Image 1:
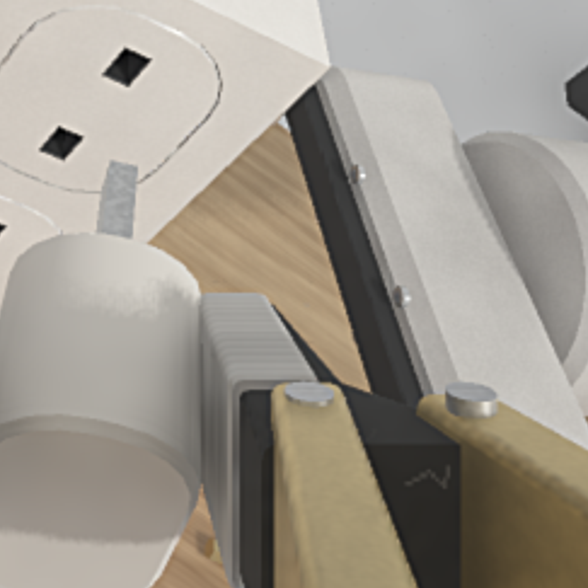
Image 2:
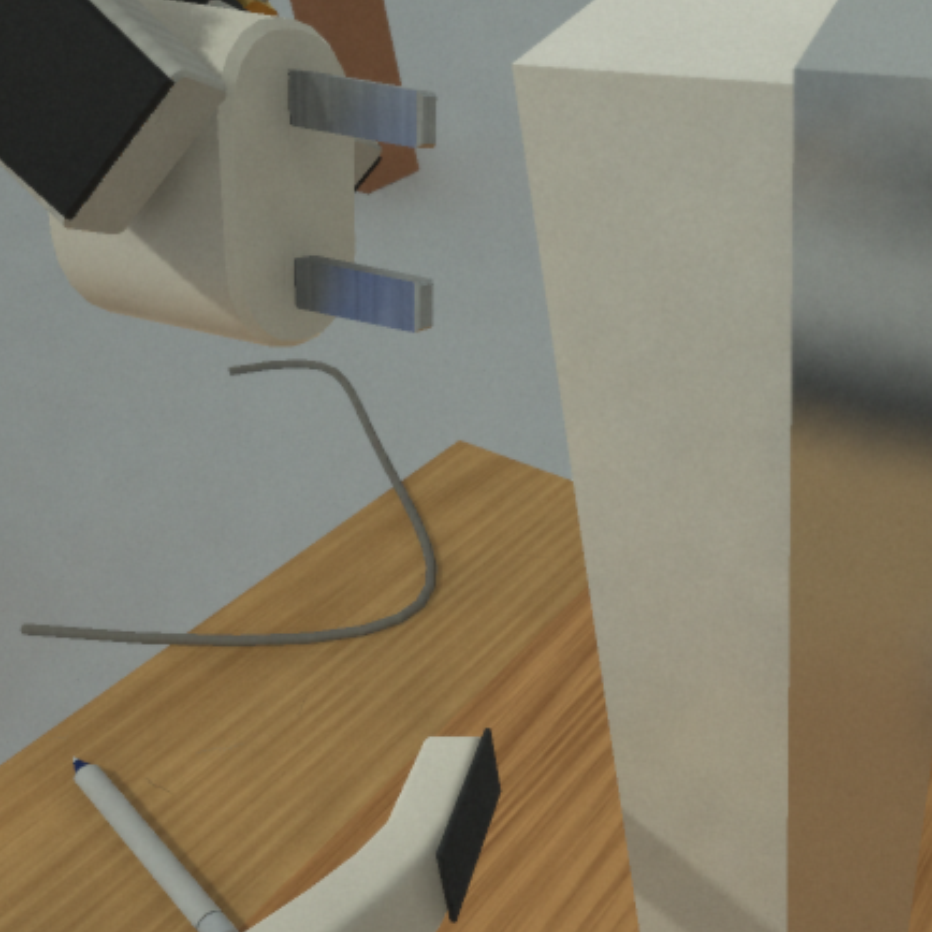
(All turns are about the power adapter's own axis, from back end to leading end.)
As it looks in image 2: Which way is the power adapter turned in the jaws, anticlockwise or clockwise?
anticlockwise

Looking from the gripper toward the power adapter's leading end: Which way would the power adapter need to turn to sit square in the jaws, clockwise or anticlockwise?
anticlockwise

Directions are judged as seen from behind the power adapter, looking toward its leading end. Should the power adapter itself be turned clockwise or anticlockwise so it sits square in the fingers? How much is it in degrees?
anticlockwise, 11°
